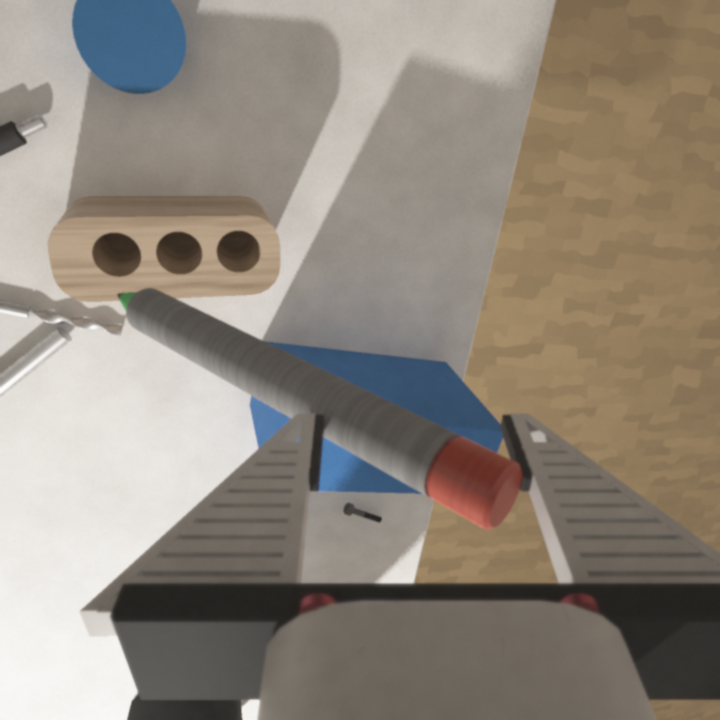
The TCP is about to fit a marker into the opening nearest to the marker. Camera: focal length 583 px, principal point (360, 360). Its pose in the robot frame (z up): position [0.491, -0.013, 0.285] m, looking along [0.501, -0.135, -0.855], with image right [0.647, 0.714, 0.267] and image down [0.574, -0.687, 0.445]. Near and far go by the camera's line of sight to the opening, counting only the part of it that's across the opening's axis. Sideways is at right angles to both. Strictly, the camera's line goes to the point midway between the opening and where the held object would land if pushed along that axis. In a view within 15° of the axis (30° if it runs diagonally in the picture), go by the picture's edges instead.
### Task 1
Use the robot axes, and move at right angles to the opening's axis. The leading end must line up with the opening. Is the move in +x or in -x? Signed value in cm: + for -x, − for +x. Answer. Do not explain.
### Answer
0.31
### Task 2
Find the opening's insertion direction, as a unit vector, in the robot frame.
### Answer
[0.00, 0.00, -1.00]
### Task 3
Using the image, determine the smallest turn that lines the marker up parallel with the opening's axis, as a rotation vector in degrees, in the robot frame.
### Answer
[23, -24, 0]
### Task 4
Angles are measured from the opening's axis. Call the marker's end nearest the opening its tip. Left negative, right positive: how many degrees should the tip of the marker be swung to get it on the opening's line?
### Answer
31°
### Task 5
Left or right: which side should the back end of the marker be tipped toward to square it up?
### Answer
Left
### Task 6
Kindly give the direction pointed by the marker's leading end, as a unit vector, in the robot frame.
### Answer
[-0.40, -0.38, -0.83]
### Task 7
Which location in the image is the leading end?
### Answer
(119, 295)
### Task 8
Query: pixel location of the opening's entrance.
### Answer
(116, 254)
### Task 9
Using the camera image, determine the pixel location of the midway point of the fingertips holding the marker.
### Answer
(412, 420)
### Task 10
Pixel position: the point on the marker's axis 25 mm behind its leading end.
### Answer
(162, 317)
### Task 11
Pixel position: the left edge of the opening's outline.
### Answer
(92, 247)
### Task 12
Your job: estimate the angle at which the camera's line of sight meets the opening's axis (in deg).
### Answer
18°
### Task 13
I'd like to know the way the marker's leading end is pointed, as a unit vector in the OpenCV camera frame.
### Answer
[-0.75, -0.34, 0.56]
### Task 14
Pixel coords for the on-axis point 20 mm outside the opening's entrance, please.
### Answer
(111, 271)
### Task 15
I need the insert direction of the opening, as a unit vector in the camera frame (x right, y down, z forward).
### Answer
[-0.27, -0.45, 0.85]
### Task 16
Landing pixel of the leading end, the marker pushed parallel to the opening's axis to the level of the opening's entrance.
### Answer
(129, 254)
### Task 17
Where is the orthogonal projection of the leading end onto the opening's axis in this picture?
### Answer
(104, 295)
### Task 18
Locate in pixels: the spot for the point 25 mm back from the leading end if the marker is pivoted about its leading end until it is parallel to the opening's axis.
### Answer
(111, 325)
